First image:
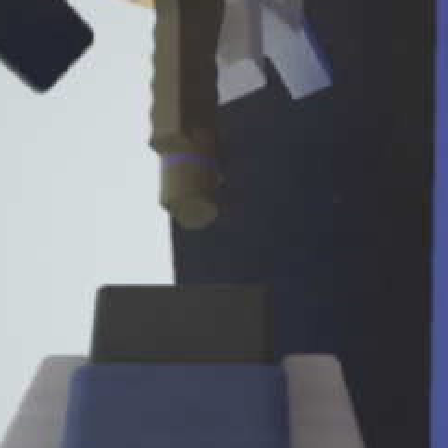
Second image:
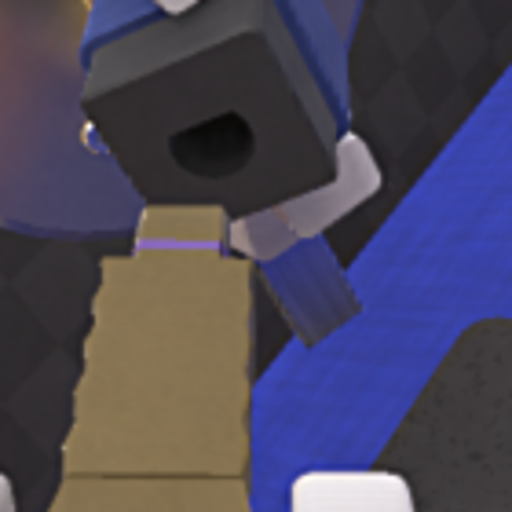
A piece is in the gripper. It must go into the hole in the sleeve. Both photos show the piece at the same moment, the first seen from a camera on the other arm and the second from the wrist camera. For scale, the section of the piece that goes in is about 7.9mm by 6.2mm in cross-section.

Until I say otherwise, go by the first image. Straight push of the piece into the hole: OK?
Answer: Not yet. Tilt the piece's back end 3° right and 3° towards the camera, pivoting on its tip. Roll it 27° counterclockwise, as seen from its back end. Move the piece 0.8 mm right and 1.3 mm away from the camera. Then push it straight in.
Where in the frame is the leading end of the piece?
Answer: [188, 213]
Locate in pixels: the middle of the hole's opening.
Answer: [190, 314]
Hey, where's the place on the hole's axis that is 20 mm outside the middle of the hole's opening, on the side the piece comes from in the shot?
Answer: [196, 175]
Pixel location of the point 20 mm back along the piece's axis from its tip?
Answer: [187, 97]
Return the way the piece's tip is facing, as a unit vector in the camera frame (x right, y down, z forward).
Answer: [0.05, 0.88, -0.48]
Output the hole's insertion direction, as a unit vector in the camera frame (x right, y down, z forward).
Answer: [0.00, 0.90, -0.44]
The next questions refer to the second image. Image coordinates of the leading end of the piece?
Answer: [185, 227]
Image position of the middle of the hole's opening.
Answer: [211, 142]
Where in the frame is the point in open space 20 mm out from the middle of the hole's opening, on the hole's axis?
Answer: [197, 279]
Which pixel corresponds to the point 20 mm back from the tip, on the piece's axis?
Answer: [168, 382]
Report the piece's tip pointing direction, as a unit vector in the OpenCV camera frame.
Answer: [0.01, -0.60, 0.80]
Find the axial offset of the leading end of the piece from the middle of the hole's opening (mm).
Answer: 13.2
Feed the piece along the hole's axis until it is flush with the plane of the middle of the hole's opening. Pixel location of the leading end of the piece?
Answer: [195, 142]
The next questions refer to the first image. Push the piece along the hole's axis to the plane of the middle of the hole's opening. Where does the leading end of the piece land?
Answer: [183, 310]
